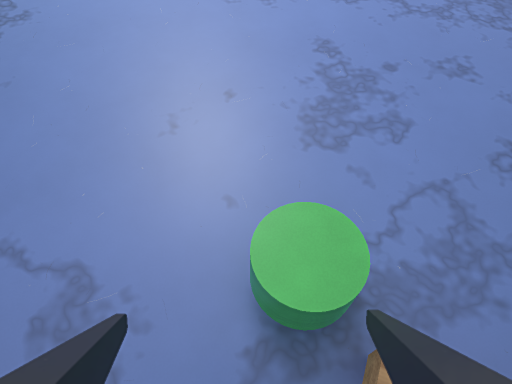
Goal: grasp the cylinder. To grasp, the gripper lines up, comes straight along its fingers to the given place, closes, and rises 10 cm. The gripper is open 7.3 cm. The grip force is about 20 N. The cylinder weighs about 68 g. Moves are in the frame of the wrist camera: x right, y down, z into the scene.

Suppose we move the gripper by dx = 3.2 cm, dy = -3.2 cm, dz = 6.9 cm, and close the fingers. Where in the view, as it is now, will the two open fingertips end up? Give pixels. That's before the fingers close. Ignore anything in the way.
[241, 205] and [387, 204]

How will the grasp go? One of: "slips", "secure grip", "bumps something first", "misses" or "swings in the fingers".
misses
